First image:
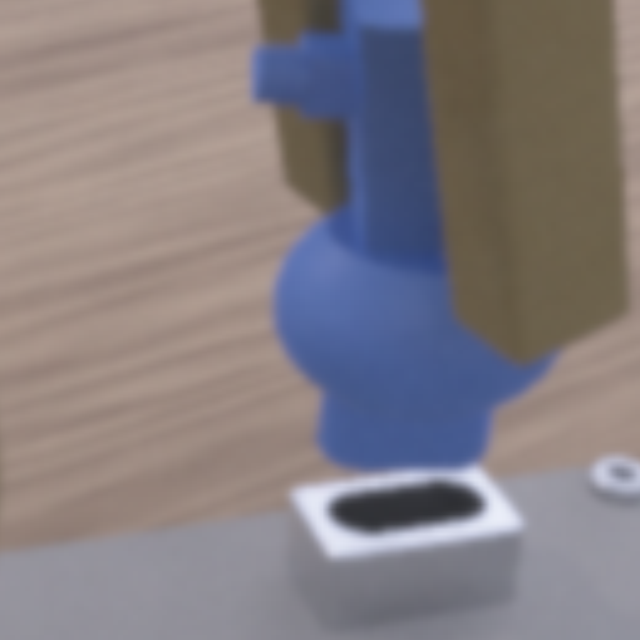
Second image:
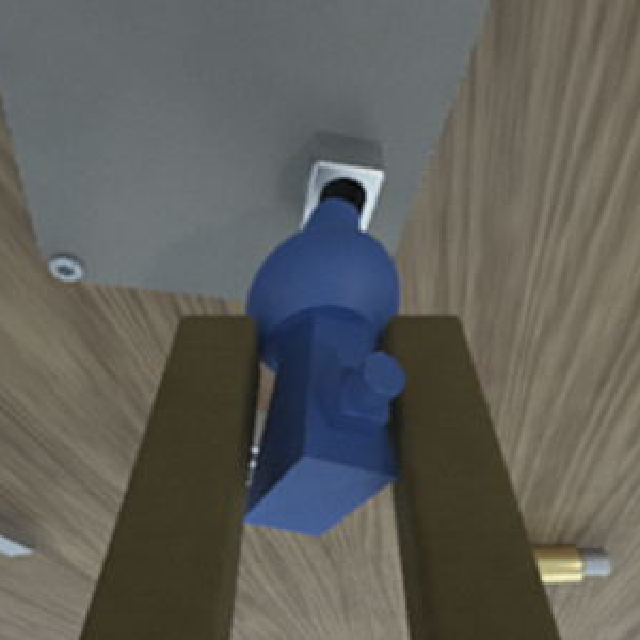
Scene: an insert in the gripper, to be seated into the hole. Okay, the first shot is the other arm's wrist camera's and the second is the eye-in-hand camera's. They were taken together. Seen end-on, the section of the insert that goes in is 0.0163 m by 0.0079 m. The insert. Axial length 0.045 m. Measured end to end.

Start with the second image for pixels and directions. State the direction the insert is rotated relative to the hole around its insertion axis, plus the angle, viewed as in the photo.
clockwise, 13°

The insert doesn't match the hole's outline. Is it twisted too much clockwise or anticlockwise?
clockwise

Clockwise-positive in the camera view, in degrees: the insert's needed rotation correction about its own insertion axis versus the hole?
-13°

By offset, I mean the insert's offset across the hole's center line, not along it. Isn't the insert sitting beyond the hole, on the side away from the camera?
No

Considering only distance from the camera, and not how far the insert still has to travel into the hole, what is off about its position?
It is too close to the camera

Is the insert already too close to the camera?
Yes

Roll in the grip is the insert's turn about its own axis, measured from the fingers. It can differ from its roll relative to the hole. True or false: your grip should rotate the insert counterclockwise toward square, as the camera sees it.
True

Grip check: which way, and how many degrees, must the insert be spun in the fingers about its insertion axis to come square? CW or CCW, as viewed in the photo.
CCW 24°

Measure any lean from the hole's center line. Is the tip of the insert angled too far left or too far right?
Too far right

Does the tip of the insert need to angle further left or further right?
Further left

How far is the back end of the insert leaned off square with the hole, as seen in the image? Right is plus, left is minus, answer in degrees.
-3°

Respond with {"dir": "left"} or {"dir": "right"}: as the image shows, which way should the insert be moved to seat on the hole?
{"dir": "right"}

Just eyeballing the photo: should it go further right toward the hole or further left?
It should go further right.
